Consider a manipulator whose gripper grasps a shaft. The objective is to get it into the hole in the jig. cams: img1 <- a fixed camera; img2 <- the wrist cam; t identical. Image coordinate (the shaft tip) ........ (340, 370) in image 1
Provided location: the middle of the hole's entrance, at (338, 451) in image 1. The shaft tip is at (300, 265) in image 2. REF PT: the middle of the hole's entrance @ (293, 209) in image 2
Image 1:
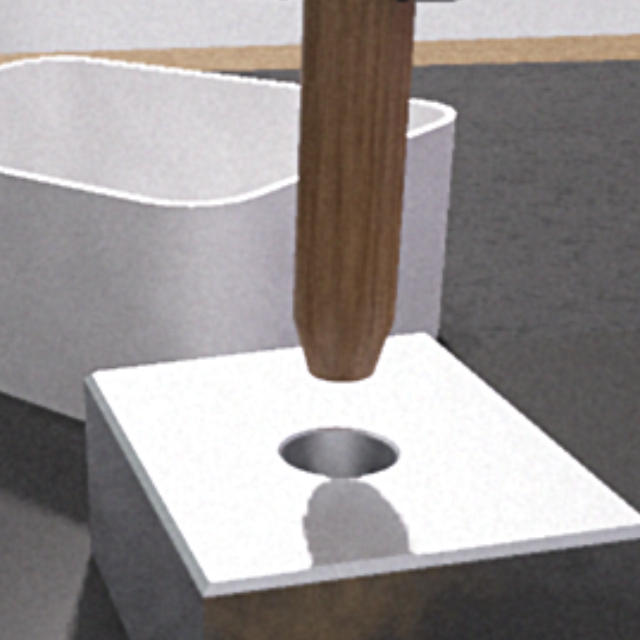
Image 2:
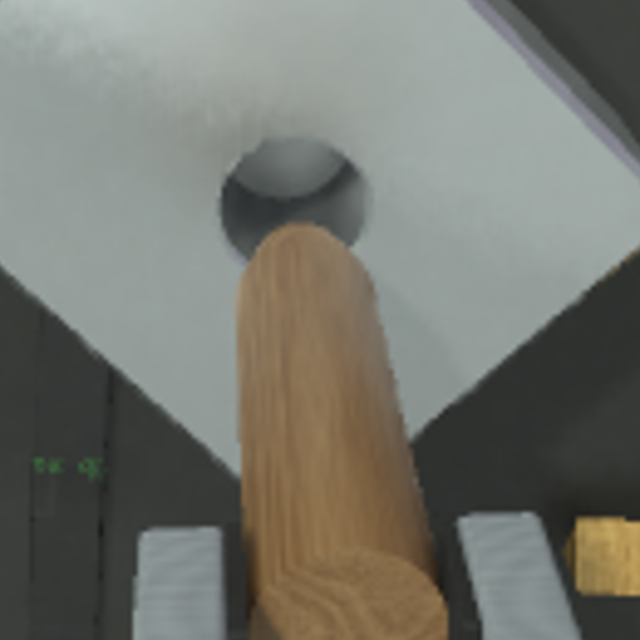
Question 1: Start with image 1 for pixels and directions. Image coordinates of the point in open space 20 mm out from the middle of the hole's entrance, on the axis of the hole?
(342, 364)

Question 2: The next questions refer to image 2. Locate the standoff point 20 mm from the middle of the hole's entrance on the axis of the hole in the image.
(300, 262)

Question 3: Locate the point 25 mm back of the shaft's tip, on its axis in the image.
(310, 343)

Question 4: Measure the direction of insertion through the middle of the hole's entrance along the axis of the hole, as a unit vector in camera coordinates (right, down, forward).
[-0.04, -0.31, 0.95]

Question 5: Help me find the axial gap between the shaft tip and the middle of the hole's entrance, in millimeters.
19.0 mm

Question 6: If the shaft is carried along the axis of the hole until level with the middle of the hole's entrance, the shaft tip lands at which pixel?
(293, 214)

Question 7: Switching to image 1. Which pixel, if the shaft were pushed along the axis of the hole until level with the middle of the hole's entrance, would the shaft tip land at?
(337, 452)

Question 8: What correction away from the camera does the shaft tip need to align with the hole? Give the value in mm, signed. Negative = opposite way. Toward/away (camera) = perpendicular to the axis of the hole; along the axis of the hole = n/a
0.8

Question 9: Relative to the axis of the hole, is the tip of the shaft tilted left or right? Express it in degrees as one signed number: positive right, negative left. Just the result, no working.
0

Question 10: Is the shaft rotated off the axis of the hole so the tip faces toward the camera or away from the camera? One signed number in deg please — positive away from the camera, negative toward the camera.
0

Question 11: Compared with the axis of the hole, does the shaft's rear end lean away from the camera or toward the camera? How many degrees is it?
0°
